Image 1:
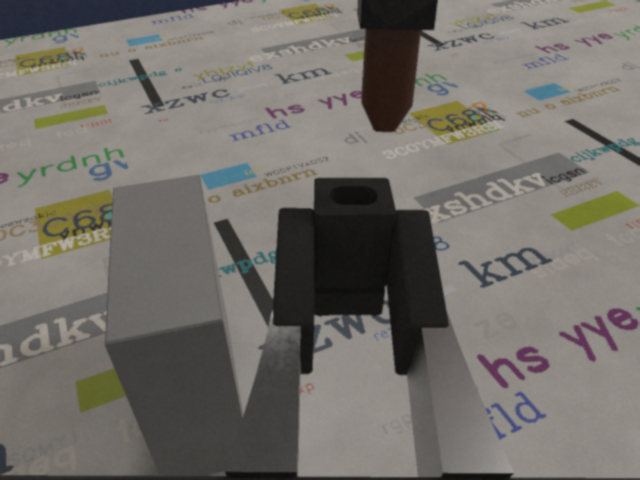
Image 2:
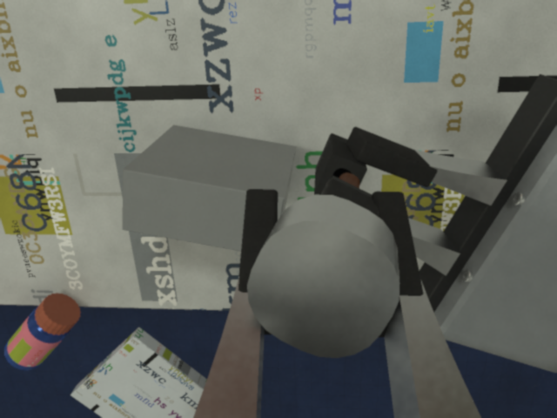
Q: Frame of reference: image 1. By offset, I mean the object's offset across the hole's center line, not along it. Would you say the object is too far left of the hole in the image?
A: No
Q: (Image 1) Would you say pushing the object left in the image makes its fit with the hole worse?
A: No
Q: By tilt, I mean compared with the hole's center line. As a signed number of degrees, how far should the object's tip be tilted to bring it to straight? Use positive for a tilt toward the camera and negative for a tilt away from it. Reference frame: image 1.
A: -6.9°
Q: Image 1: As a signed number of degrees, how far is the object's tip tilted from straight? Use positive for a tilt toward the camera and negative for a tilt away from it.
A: +6.9°
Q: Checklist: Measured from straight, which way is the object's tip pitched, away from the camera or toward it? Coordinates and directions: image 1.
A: The tip is pitched 6.9° toward the camera.
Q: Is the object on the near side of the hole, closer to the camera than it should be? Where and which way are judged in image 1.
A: No
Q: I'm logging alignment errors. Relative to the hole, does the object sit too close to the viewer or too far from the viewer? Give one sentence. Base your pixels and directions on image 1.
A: It sits too far from the viewer.
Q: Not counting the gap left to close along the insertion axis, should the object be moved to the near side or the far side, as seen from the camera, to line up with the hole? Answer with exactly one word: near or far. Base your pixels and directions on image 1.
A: near
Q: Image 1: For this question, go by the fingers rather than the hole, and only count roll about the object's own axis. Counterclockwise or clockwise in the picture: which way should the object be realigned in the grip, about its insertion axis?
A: counterclockwise
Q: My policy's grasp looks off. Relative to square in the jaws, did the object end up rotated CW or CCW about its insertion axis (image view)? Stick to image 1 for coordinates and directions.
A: CW
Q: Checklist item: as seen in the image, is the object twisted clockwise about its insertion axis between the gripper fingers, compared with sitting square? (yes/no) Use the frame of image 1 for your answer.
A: Yes
